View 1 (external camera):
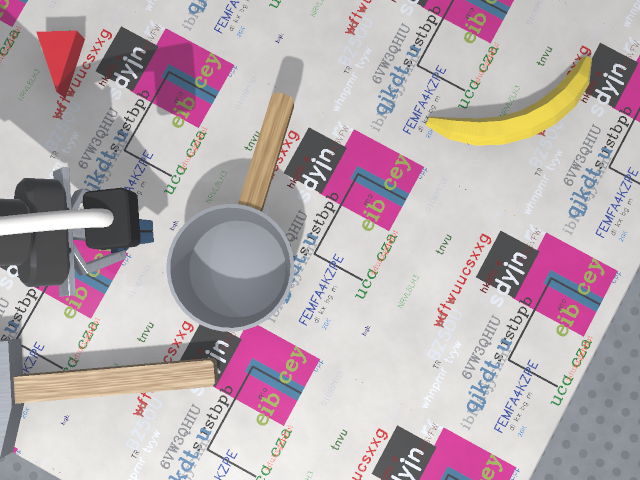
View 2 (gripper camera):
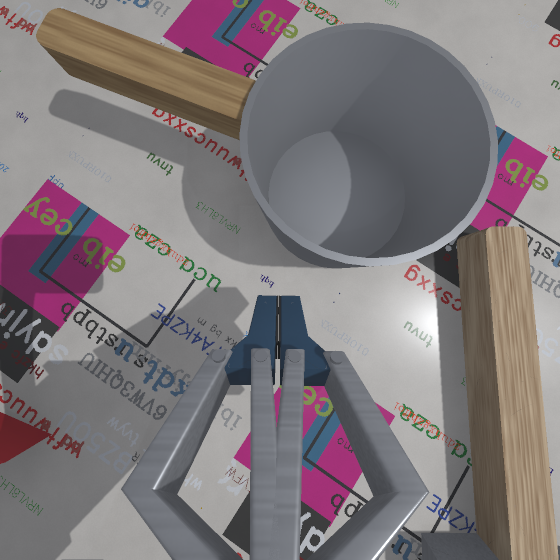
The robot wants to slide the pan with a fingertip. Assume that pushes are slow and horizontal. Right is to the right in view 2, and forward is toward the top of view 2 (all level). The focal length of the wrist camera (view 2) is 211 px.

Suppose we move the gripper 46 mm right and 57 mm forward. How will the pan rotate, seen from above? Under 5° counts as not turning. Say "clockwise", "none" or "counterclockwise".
counterclockwise

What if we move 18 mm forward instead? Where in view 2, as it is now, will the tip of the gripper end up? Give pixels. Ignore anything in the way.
[278, 270]

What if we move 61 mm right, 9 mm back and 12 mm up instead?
[415, 327]

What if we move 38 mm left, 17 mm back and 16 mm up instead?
[188, 346]

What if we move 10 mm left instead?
[259, 305]
